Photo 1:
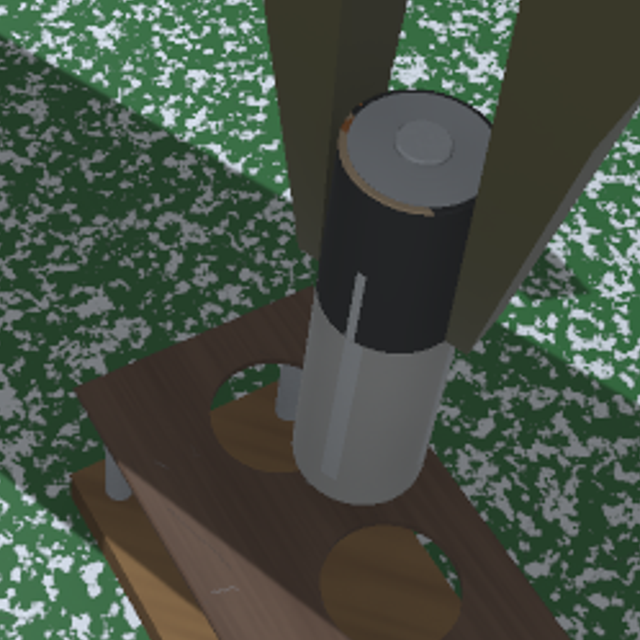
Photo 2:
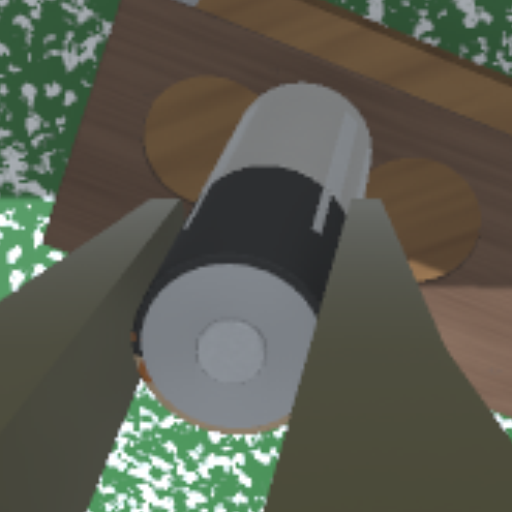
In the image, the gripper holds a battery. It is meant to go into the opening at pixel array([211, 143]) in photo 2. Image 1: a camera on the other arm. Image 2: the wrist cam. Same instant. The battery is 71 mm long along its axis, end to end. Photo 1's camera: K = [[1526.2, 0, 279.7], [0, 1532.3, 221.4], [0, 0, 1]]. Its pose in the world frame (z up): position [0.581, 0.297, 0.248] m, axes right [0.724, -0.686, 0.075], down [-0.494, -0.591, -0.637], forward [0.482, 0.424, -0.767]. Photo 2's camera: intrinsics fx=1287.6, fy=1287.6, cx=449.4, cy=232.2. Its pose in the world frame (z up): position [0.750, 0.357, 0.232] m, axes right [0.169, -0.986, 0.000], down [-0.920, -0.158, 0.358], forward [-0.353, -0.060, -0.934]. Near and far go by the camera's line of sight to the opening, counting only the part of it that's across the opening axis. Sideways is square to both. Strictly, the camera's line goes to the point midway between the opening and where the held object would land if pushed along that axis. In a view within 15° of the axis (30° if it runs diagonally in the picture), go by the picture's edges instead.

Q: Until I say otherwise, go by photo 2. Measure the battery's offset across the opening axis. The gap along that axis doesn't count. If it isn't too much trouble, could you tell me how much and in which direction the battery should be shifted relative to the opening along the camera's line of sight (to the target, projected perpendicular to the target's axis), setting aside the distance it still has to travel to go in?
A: 7 mm away from the camera
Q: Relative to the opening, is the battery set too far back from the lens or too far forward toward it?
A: Too far forward toward the lens, 7 mm.
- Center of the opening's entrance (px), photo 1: (276, 414)
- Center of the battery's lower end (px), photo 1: (358, 447)
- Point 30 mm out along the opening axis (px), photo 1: (291, 304)
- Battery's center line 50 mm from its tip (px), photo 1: (401, 249)
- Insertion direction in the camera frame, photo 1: [-0.08, 0.64, 0.77]
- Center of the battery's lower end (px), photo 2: (304, 148)
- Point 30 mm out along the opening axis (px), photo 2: (173, 208)
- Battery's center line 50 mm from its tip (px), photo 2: (259, 273)
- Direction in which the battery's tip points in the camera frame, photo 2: [0.00, -0.36, 0.93]
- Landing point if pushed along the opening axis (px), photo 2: (307, 139)
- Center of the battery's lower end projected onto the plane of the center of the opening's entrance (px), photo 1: (354, 462)
